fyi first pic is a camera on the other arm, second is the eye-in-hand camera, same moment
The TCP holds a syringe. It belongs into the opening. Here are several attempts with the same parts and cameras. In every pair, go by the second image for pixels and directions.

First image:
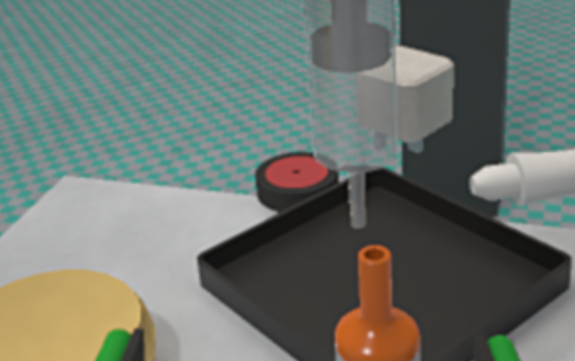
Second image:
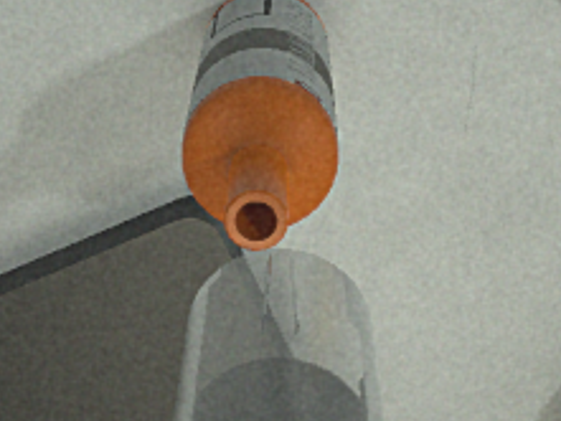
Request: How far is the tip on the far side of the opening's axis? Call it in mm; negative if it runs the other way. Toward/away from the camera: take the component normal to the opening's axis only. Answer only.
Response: 2.3

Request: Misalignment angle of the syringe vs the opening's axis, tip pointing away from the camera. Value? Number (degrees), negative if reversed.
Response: 0
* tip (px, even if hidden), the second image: x=280, y=263
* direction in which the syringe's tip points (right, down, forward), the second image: [0.03, -0.24, 0.97]

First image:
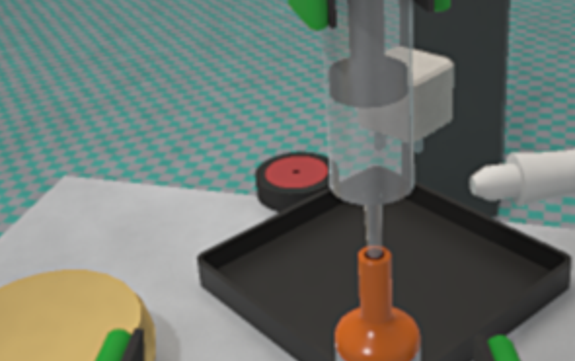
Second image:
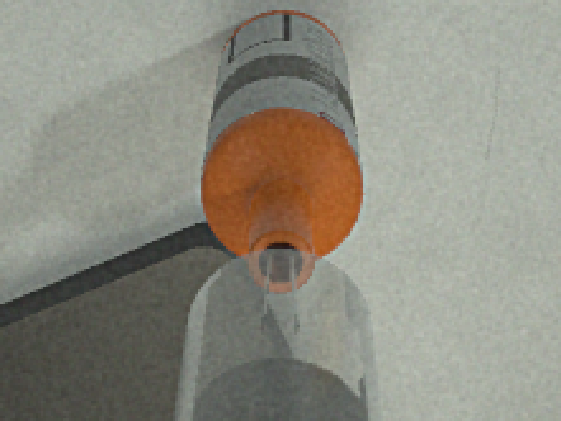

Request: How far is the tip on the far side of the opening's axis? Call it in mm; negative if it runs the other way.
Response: 0.0

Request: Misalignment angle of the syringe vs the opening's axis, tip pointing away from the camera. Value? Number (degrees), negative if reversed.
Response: 0
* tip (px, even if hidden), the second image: x=280, y=263
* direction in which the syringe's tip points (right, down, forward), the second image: [0.03, -0.24, 0.97]

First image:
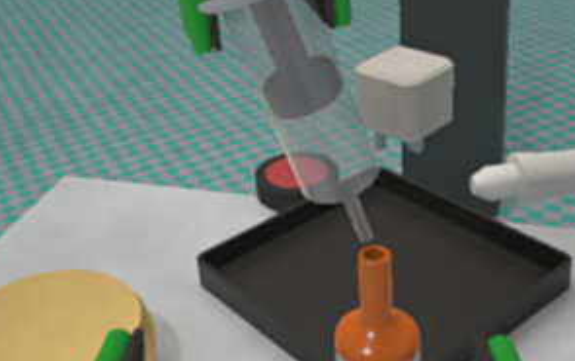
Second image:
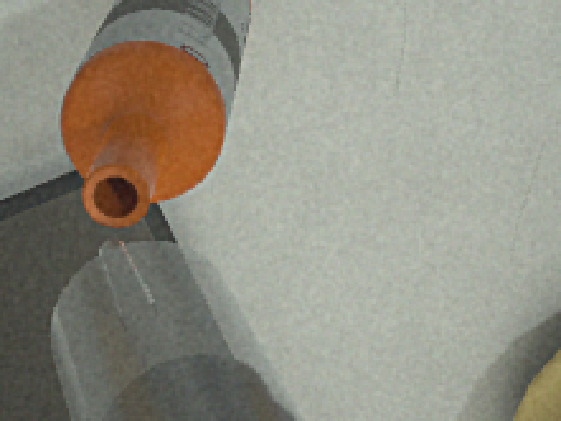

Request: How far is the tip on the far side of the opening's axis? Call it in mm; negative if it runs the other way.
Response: 7.2

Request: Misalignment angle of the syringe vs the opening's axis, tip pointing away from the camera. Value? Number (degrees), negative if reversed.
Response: 6
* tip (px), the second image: x=112, y=251
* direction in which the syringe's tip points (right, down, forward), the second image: [-0.24, -0.26, 0.93]

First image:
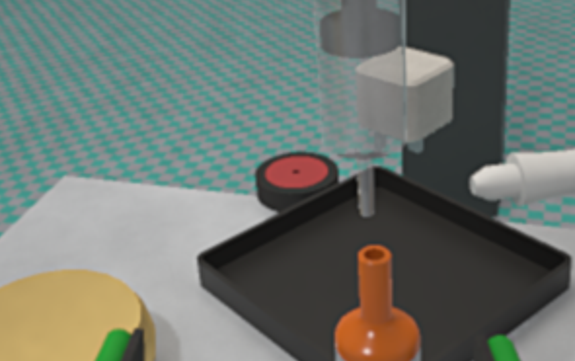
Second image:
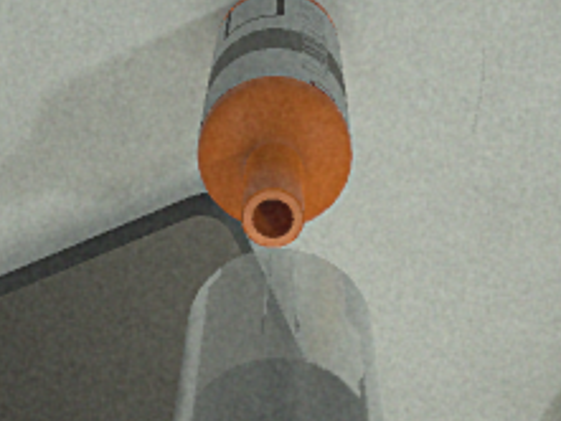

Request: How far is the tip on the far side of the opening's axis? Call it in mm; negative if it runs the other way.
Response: 1.4

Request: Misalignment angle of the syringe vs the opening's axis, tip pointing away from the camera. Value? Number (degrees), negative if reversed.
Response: 0
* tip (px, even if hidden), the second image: x=280, y=263
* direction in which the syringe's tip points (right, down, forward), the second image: [0.03, -0.24, 0.97]
